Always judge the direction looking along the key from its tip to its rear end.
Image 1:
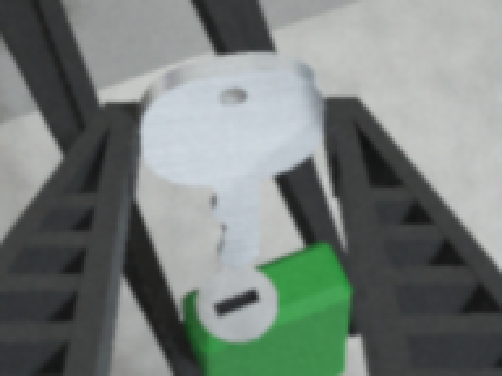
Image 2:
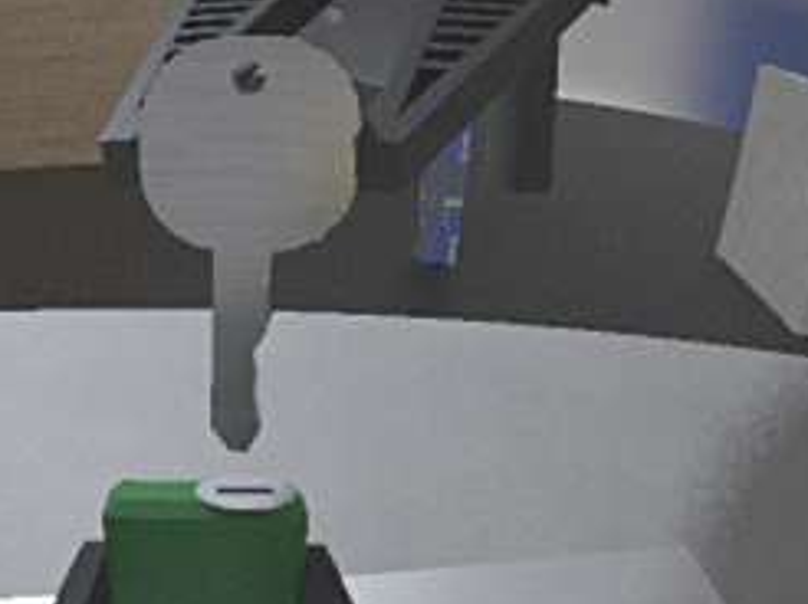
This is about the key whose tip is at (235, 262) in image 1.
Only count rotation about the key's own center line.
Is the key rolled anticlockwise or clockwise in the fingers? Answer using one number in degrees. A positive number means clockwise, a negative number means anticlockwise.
+7
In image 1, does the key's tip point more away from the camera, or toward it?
Away
